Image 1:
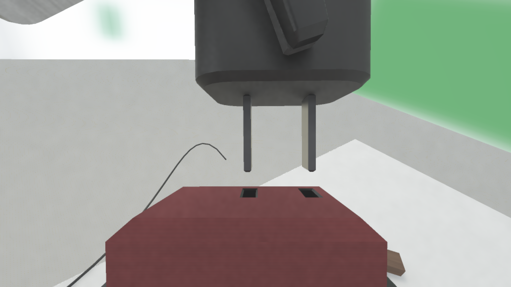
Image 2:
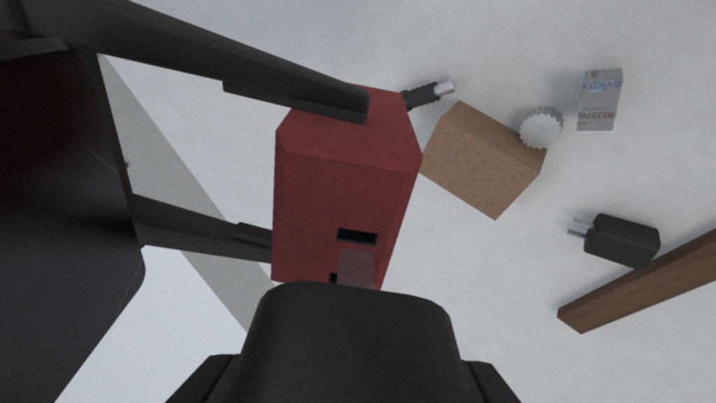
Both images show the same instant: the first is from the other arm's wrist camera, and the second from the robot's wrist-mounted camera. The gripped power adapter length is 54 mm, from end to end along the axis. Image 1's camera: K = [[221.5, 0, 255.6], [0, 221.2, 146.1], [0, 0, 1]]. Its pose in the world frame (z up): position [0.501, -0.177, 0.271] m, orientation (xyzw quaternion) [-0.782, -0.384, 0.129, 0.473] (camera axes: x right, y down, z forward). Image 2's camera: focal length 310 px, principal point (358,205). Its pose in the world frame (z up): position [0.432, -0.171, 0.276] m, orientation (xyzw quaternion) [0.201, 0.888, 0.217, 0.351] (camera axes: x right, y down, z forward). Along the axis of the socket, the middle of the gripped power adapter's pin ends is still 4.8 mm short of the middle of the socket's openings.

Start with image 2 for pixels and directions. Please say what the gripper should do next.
It's lined up and straight, so guide it straight in.
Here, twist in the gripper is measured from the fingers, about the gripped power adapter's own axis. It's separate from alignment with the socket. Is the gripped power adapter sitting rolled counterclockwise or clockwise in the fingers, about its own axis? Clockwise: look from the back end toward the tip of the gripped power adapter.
Clockwise
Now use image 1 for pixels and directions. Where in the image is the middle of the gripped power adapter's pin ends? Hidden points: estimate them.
(278,170)
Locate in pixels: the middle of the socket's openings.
(279,192)
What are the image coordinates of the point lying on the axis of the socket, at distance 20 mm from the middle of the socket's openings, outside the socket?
(279,97)
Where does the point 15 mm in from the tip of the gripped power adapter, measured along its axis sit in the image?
(277,98)
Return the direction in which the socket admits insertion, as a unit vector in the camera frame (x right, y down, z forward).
[0.00, 1.00, 0.03]
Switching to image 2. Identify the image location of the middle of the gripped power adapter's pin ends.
(351,275)
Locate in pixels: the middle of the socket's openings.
(351,260)
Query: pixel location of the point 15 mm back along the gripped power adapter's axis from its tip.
(347,344)
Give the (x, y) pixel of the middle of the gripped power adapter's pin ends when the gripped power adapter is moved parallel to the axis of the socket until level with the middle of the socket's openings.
(352,259)
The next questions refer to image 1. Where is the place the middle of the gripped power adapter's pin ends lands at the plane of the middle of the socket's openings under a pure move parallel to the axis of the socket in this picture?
(278,192)
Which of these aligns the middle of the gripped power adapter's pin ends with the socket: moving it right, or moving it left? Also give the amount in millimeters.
0.2 mm right
